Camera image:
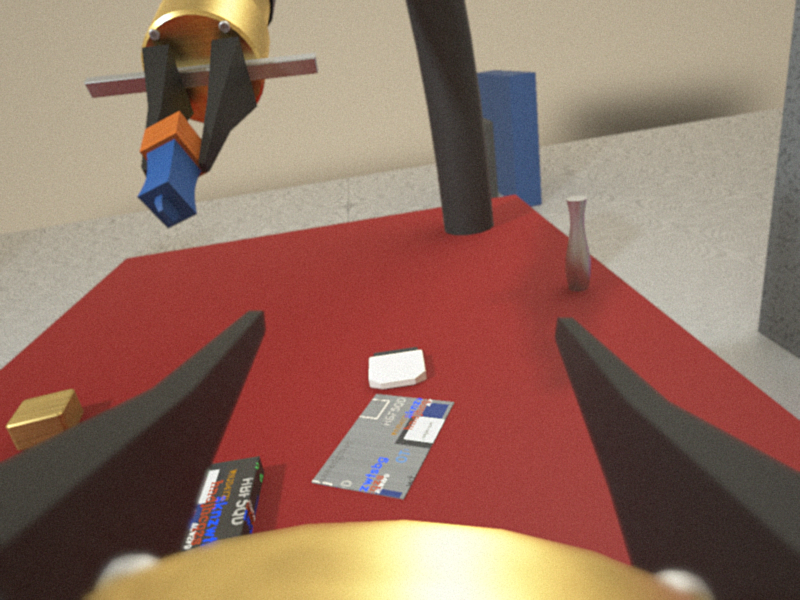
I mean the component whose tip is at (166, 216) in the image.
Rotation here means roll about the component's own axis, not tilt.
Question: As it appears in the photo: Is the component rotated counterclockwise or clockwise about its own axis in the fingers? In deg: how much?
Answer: counterclockwise, 18.9 degrees
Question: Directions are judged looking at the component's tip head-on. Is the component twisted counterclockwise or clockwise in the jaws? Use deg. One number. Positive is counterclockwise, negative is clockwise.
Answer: 18.9
